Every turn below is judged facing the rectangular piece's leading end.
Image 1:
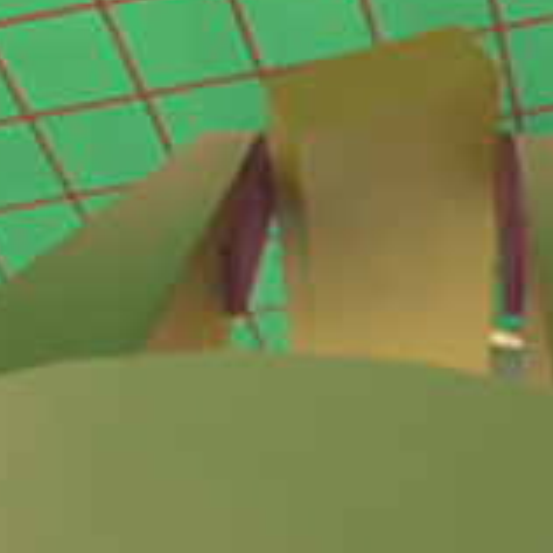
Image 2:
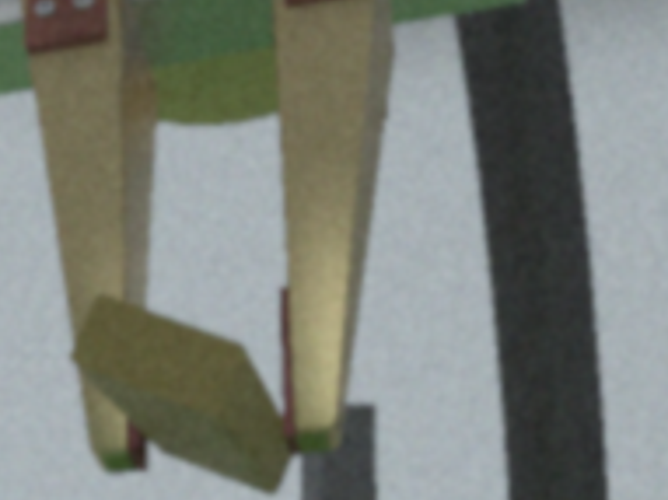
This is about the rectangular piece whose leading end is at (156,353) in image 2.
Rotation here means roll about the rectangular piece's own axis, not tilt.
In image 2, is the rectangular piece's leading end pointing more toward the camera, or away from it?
toward

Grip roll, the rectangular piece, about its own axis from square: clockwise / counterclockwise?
clockwise

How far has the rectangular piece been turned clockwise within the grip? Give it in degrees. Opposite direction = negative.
+27
